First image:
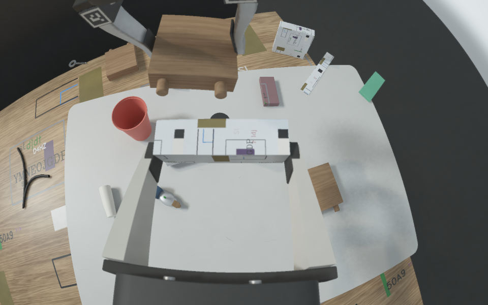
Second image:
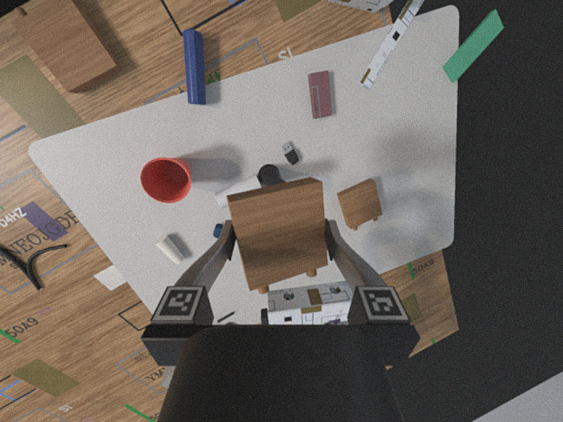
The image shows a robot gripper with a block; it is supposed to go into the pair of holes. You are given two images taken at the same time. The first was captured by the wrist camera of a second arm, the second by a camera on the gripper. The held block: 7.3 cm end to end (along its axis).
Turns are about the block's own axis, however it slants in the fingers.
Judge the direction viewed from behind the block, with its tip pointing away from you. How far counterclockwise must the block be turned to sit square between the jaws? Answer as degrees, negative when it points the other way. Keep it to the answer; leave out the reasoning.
-19
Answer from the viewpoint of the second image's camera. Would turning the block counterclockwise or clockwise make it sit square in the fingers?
Clockwise
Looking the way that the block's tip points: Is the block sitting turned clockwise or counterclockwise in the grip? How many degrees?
Counterclockwise, 19 degrees
